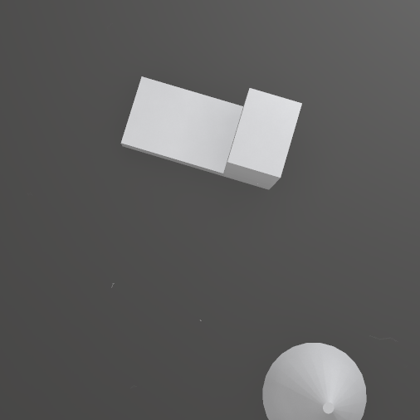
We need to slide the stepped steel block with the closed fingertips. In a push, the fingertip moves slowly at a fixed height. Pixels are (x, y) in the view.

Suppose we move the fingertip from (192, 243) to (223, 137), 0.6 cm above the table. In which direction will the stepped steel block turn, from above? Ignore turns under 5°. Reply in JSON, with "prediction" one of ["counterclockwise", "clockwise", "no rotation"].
{"prediction": "clockwise"}
